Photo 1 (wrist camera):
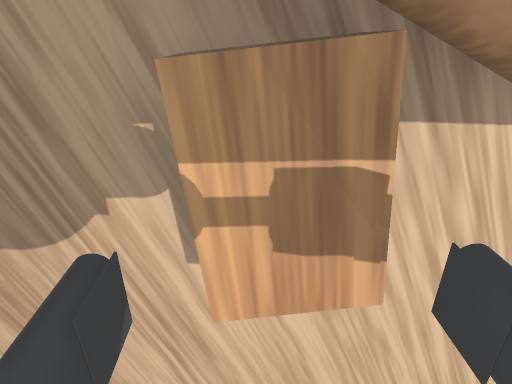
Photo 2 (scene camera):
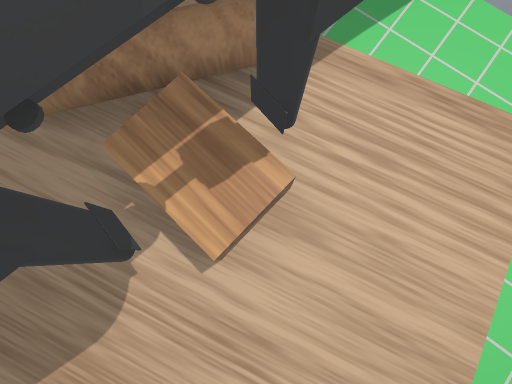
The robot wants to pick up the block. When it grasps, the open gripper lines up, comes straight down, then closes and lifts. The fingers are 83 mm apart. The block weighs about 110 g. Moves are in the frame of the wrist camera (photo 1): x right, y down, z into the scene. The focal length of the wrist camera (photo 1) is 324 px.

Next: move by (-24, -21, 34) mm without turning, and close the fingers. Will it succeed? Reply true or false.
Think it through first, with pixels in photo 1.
Open fingertips: (96, 203) and (324, 198)
Their height above the table: 13 mm
Way in: a finger hits the block at (375, 208).
Answer: false

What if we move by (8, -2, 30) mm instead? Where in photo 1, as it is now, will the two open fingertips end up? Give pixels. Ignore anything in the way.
(182, 256) and (414, 250)

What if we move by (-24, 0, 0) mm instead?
(32, 288) and (350, 278)

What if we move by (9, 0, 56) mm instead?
(199, 249) and (389, 244)

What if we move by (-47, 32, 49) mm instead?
(60, 330) and (262, 323)
